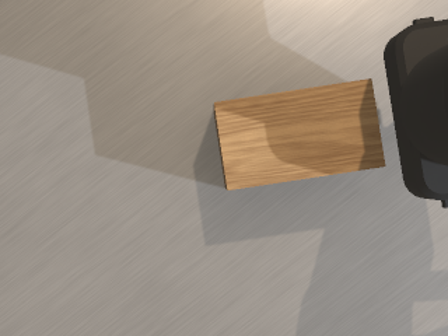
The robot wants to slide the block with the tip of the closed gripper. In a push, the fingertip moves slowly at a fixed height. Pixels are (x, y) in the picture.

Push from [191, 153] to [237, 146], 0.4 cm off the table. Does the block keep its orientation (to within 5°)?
Yes
